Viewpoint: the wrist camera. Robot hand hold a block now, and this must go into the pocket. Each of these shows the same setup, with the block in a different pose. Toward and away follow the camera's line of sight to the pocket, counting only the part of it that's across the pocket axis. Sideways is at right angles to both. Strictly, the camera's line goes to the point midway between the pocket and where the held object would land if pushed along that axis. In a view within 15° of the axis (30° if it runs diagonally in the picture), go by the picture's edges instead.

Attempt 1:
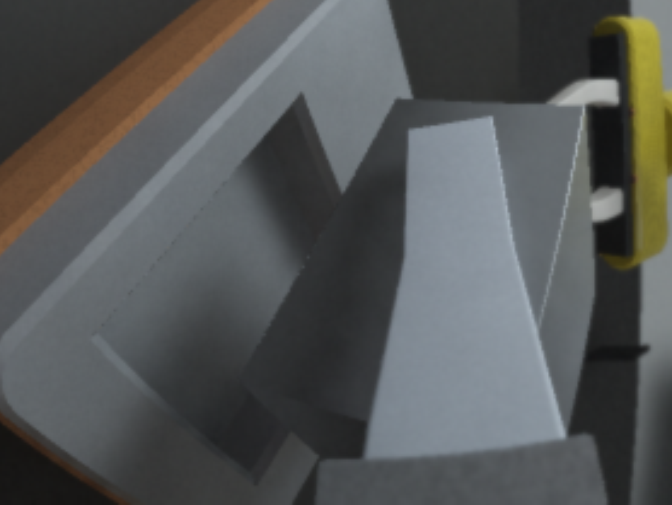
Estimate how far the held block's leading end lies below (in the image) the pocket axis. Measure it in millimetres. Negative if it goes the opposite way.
-4.6
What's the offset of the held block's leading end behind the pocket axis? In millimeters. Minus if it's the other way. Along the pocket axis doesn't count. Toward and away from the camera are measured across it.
0.0
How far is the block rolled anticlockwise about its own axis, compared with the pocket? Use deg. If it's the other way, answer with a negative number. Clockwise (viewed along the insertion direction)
1.5
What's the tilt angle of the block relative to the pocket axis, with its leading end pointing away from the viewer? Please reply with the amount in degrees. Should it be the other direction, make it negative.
-1.3
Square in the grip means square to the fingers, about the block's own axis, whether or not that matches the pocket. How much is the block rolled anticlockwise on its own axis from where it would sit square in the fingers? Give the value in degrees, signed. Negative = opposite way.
2.3
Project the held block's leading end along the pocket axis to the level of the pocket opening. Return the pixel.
(280, 286)
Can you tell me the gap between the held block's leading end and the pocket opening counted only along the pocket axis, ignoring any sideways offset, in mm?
22.3

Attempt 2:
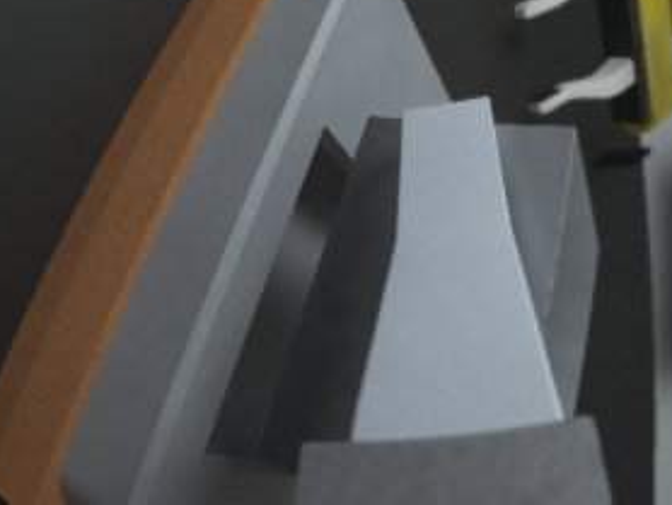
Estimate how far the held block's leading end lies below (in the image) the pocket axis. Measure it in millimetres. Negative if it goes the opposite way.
-3.9
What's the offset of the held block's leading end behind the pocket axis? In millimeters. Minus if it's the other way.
-5.5
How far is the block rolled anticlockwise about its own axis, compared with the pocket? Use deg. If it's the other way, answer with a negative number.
0.3
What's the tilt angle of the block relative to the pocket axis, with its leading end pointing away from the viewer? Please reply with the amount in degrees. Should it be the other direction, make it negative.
0.0
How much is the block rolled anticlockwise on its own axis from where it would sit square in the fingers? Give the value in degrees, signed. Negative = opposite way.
19.7
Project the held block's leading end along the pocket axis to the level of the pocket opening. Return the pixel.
(334, 312)
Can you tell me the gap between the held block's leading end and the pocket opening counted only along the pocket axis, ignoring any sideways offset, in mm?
10.0

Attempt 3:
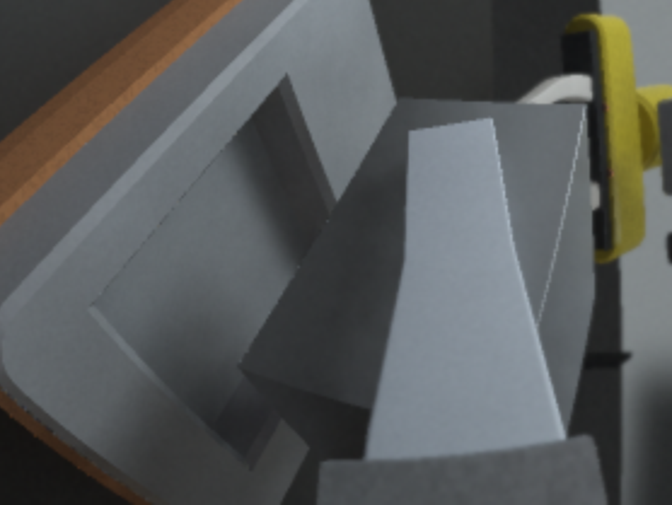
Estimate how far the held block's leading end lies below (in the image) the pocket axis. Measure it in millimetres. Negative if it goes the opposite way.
0.0
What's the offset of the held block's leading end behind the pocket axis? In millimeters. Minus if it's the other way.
0.0
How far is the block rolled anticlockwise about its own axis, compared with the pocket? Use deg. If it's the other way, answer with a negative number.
0.0
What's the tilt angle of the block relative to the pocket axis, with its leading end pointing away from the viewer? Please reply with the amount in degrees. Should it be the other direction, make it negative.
0.0
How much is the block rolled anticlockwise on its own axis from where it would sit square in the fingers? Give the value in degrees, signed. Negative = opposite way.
0.0
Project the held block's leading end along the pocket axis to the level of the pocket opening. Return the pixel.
(263, 286)
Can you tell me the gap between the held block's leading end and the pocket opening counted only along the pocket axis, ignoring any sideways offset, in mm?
25.6

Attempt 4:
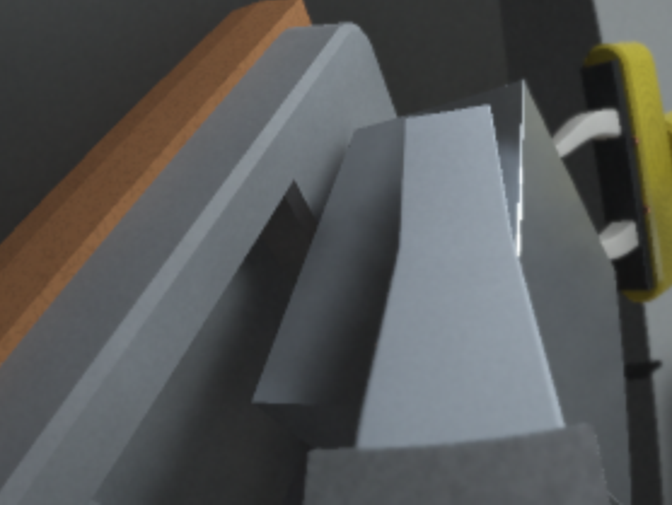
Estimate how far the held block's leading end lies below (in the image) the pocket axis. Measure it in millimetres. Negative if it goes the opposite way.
-20.0
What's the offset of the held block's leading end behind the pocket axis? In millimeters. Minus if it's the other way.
10.7
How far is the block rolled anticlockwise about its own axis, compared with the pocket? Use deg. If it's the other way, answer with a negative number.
0.4
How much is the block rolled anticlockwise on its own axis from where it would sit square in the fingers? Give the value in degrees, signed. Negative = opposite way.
-1.5
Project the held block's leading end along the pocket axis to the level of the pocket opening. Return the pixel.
(342, 332)
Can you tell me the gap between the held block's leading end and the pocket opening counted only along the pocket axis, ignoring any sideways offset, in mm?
11.5

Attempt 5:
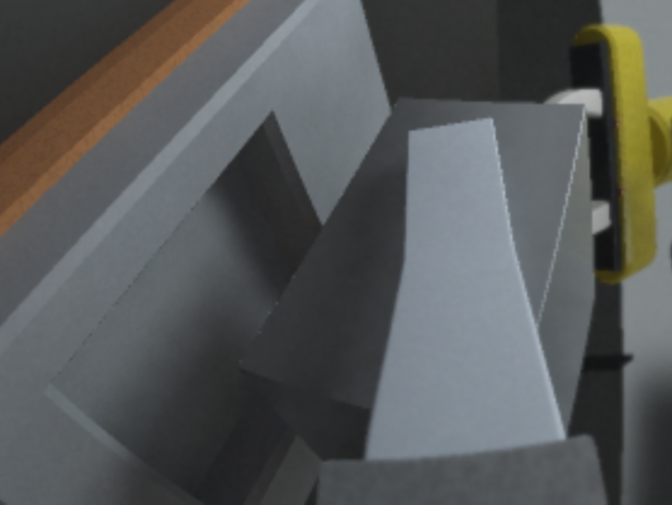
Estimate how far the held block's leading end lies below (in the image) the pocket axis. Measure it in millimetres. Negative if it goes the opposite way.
-12.6
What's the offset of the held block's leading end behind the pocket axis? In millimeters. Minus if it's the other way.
9.2
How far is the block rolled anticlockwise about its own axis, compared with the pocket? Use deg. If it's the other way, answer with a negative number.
0.0
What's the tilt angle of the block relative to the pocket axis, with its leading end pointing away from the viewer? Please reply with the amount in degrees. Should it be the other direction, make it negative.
0.0
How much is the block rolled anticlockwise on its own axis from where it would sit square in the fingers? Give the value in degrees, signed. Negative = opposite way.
0.0
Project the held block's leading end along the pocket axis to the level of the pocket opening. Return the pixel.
(291, 294)
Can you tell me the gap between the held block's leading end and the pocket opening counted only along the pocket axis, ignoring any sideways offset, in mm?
18.8

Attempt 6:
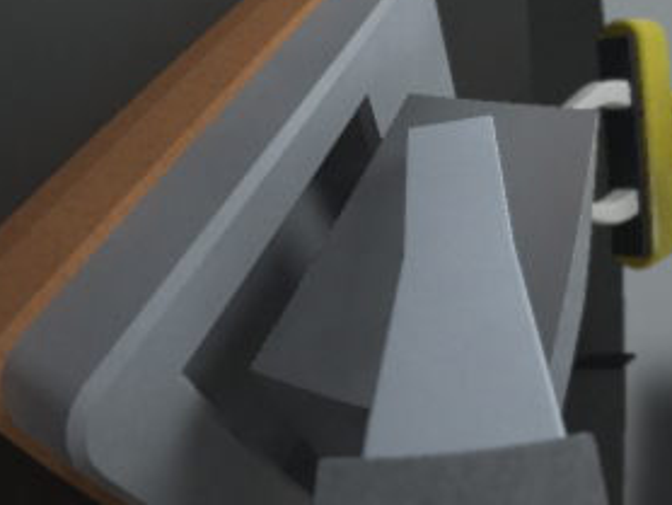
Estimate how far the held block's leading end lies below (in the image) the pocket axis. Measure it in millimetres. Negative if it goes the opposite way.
-3.9
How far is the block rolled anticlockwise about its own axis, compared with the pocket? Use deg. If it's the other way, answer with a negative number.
0.0
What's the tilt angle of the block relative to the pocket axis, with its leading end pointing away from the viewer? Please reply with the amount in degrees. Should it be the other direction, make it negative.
-4.1
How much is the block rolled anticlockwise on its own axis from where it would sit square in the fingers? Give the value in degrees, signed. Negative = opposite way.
0.0
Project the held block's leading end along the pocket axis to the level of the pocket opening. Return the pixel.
(346, 304)
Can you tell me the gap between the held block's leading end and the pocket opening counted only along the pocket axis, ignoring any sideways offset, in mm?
6.1

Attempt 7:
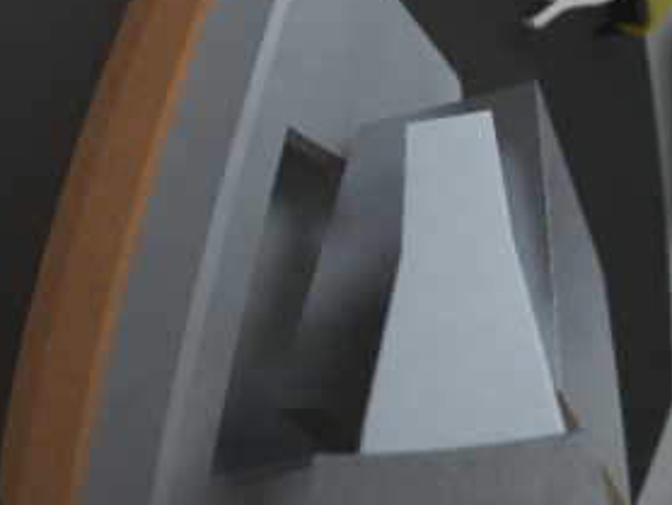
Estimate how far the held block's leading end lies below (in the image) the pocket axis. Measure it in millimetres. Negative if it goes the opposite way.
0.6
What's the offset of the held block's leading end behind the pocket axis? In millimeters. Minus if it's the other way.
-4.1
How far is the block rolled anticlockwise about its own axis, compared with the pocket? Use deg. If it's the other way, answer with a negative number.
-31.7
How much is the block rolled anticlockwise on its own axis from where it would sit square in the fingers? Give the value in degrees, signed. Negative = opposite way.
-1.2
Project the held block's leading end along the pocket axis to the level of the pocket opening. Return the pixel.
(327, 323)
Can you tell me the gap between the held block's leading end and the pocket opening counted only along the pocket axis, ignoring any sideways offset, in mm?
14.5

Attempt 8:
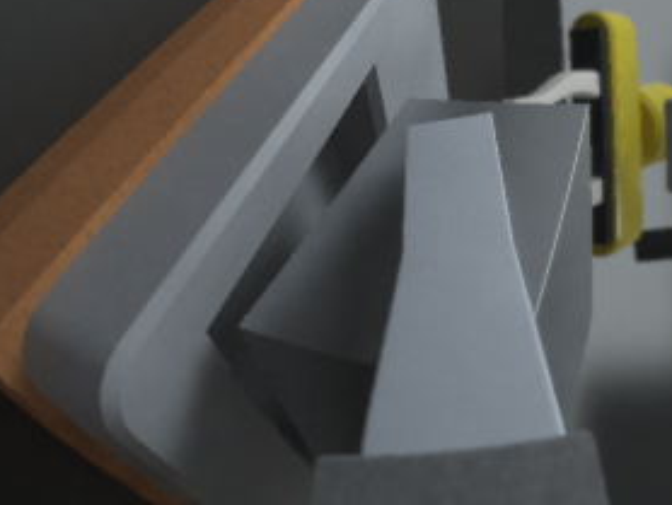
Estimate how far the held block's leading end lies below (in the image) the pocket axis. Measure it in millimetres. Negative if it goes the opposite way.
3.0
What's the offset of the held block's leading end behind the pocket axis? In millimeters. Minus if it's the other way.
-1.9
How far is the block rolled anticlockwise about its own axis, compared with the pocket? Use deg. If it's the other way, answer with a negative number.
-7.1
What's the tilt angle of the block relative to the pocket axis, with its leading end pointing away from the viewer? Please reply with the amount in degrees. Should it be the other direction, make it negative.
4.9
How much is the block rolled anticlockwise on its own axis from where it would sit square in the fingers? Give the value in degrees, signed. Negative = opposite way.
-7.1
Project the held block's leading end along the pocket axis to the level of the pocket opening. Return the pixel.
(338, 302)
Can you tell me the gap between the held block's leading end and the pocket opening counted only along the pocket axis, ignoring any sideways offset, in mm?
7.6
